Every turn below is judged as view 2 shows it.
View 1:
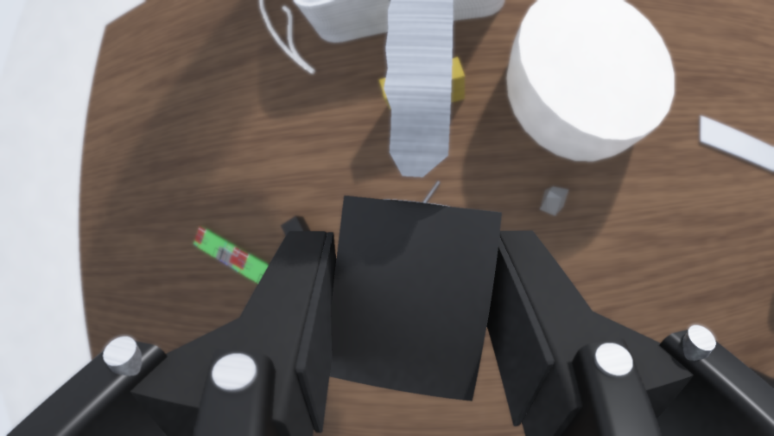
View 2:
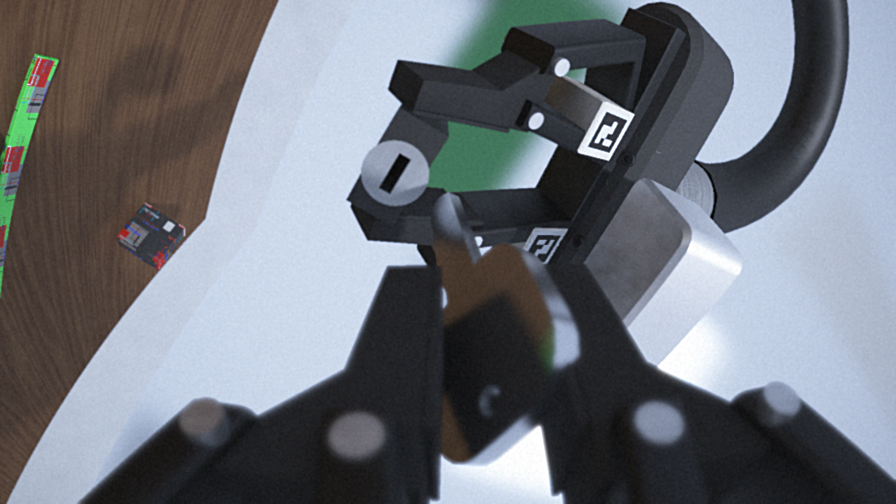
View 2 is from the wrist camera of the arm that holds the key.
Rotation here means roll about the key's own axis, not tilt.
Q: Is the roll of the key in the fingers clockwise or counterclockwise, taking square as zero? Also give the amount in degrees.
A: clockwise, 31°
